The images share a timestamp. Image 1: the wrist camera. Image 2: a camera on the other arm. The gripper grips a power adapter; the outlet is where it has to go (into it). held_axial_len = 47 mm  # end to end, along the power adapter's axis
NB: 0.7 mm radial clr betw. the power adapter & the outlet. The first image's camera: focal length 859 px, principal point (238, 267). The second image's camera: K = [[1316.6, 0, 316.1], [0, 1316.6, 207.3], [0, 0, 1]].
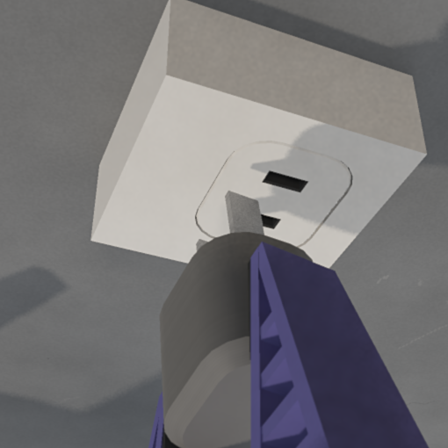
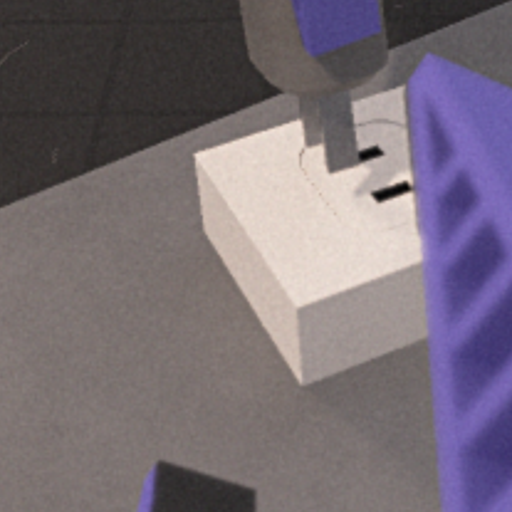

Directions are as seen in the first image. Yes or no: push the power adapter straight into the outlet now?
No. Tilt the power adapter's tail end 5° left and 12° away from the camera, pivoting on its tip. Twist it 5° counterclockwise, as seen from its tail end. Move the power adapter 9.0 mm right and 4.1 mm away from the camera. Then guide it straight in.
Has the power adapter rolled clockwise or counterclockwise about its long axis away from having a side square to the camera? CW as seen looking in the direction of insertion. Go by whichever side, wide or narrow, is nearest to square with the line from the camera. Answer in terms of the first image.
clockwise
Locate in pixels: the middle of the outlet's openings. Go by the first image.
(271, 201)
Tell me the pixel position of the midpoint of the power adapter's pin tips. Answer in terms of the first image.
(226, 221)
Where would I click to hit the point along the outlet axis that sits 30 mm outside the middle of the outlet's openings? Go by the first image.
(277, 328)
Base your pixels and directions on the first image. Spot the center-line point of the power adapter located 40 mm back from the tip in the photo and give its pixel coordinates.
(248, 381)
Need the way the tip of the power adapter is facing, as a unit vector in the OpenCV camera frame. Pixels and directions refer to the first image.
[-0.10, -0.67, 0.74]
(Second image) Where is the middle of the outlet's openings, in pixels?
(377, 173)
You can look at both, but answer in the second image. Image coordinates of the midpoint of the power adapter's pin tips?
(332, 156)
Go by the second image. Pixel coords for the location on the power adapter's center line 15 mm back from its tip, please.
(321, 86)
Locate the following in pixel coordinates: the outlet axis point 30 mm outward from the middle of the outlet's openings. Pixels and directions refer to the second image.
(376, 50)
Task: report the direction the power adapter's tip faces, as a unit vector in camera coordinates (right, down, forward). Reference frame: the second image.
[0.14, 0.86, 0.49]
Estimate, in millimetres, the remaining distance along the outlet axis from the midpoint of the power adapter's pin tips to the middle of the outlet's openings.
8.3 mm
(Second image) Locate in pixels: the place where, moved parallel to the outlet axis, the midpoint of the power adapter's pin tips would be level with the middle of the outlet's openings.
(333, 188)
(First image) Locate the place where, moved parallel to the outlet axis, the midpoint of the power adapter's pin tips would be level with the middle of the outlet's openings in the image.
(226, 188)
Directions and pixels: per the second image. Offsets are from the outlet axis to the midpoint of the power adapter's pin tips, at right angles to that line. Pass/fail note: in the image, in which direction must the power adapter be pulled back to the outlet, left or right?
Right
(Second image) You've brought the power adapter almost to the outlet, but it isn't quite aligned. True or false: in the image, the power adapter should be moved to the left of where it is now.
False
